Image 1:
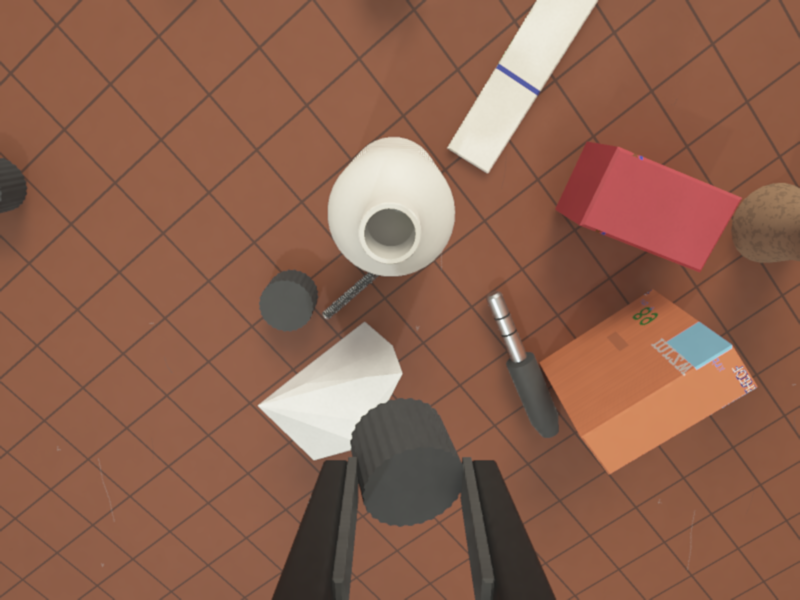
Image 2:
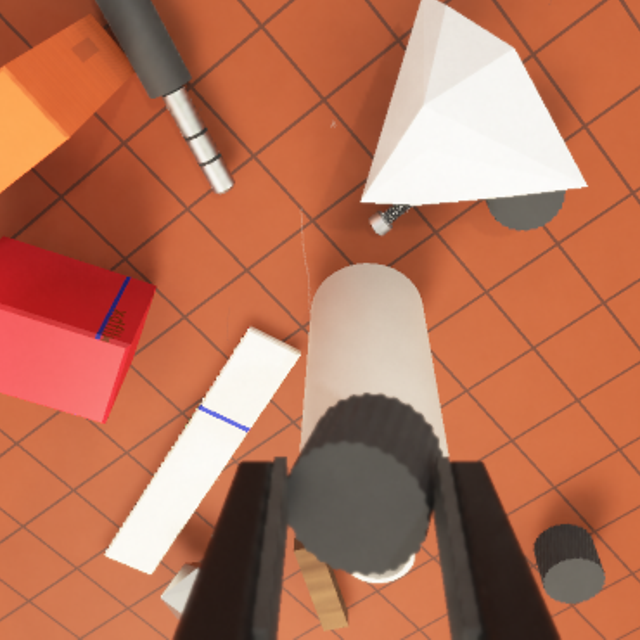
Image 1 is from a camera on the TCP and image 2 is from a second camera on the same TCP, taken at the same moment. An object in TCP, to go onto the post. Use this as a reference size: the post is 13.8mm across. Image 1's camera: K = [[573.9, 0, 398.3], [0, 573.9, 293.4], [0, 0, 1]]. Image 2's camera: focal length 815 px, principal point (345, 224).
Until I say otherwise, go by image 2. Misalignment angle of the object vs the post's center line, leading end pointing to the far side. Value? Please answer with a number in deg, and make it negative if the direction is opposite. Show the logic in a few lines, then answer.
Leading end at (376, 454)
10 mm back along its center line: (362, 490)
If it were straight, that would be at (378, 502)
The difference has a component of 10.0 px to the near side
At about 5.62 px/mm, that's 10.0 / 5.62 = 1.8 mm
Its back end leans asin(1.8 / 10) = 10° that way, so its leading end points to the far side
Answer: 10
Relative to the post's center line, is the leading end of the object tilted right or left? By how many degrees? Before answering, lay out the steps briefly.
Leading end at (376, 454)
10 mm back along its center line: (362, 490)
If it were straight, that would be at (378, 502)
The difference has a component of 16.2 px left
At about 7.25 px/mm, that's 16.2 / 7.25 = 2.2 mm
Its back end leans asin(2.2 / 10) = 13° that way, so its leading end points right
Answer: right, 13°
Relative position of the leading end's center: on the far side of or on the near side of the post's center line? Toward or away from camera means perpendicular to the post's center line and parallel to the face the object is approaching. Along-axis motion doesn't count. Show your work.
Leading end at (376, 454), post at (378, 557)
Gap along the axis ≈ 17.8 mm
Pushed straight on, it lands at (372, 384)
Its miss has a component of 172.5 px to the near side
Scale that way ≈ 4.39 px/mm
Offset = 172.5 / 4.39 = 39.3 mm
Answer: near side
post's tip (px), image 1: (389, 234)
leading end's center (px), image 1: (397, 436)
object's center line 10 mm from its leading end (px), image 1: (408, 470)
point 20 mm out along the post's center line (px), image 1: (388, 256)
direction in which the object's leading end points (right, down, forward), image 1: [-0.23, -0.45, 0.86]
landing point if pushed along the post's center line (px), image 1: (397, 396)
